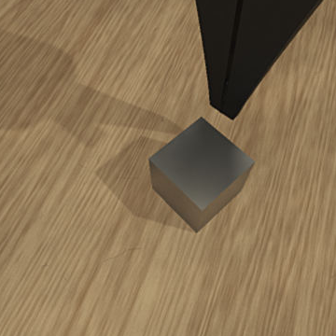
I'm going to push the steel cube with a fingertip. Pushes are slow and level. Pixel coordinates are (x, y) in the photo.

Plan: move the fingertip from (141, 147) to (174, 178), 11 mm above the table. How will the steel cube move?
It slides, and turns counterclockwise by about 20° (seen from above).
